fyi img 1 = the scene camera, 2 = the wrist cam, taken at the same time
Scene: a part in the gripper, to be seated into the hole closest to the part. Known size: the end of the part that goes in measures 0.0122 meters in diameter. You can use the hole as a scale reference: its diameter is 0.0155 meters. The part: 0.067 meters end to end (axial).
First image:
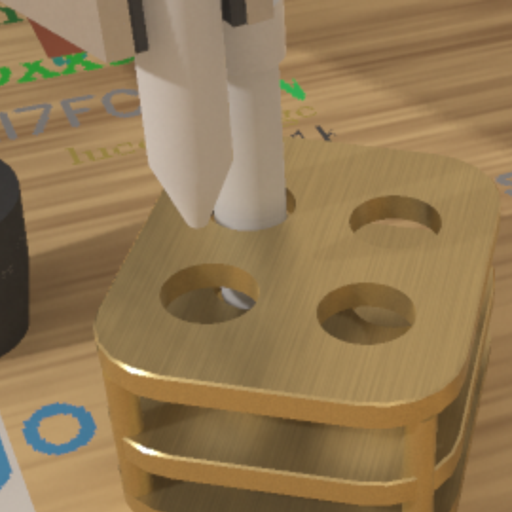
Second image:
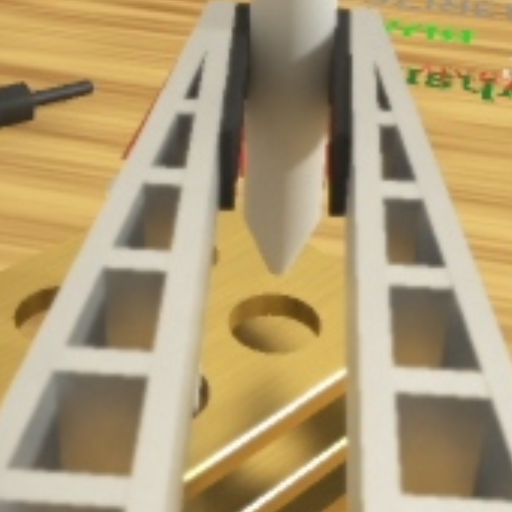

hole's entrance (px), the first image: (209, 292)
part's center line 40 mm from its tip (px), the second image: (290, 46)
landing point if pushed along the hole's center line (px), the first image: (204, 287)
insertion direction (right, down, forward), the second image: [-0.04, 0.86, 0.51]
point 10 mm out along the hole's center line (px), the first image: (204, 239)
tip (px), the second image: (277, 269)
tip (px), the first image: (197, 222)
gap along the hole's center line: 12.2 mm
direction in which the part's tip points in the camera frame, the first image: [-0.03, 0.69, 0.72]
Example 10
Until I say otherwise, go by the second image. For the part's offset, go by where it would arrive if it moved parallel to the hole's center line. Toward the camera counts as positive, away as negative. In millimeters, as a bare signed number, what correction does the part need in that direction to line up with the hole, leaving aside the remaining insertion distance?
-1.6
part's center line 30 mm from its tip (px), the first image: (177, 35)
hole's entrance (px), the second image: (274, 322)
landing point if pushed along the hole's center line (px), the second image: (274, 329)
